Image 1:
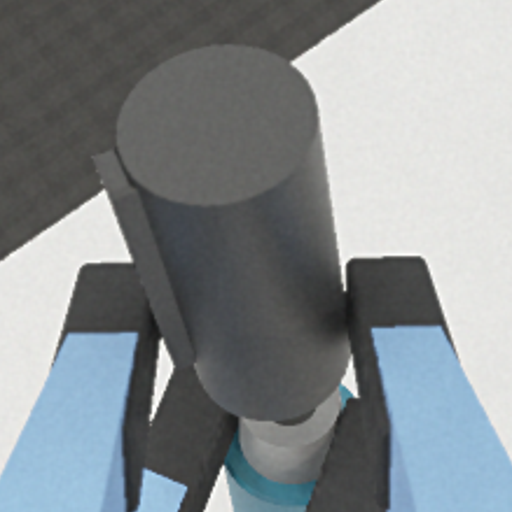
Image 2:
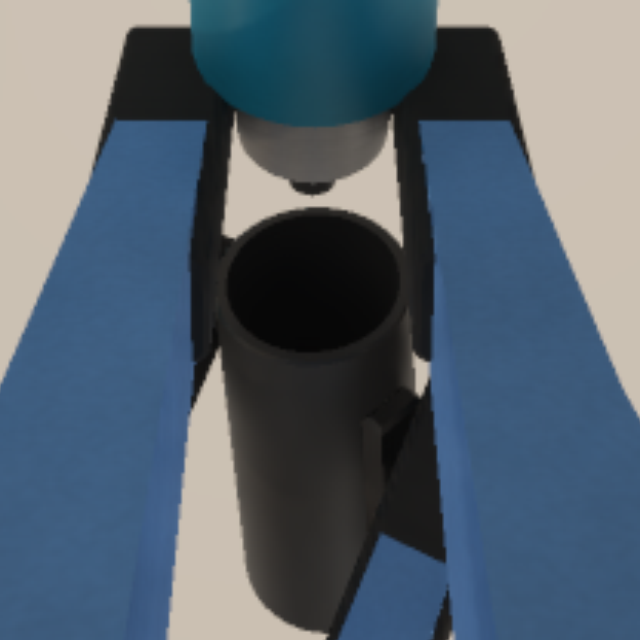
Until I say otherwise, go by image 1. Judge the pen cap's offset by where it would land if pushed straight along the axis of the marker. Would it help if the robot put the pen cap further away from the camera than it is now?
Yes
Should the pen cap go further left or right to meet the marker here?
right
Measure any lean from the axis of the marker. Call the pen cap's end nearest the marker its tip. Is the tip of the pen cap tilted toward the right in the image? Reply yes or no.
yes
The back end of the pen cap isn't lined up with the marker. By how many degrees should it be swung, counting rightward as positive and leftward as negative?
+3°
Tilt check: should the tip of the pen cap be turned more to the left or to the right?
left
